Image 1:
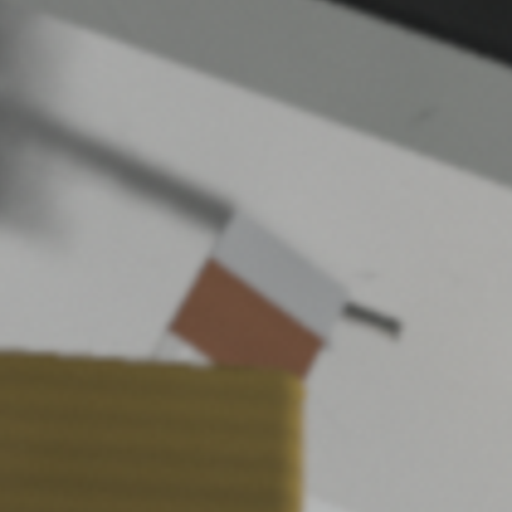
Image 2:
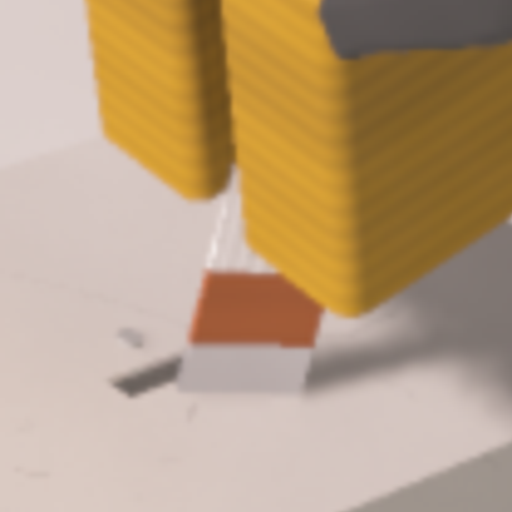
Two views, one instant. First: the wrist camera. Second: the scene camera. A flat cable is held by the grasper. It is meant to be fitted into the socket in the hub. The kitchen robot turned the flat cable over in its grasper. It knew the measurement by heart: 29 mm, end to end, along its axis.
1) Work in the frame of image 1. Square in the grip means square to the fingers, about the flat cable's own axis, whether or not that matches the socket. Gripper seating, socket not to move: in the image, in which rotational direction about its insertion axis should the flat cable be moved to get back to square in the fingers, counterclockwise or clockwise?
Counterclockwise

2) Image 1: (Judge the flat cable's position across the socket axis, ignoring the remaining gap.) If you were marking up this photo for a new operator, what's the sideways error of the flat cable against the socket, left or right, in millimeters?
Left, 3.3 mm

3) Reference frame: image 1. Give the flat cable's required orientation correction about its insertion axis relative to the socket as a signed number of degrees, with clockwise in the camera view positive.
-29°

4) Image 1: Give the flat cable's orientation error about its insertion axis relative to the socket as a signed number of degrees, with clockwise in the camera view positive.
29°

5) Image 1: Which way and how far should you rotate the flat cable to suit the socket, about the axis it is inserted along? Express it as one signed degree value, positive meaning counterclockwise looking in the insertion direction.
+29°

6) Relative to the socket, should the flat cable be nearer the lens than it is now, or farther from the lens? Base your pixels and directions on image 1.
Farther

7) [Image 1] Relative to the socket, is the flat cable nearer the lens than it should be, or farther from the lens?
Nearer

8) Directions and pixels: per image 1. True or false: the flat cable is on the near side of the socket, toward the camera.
True
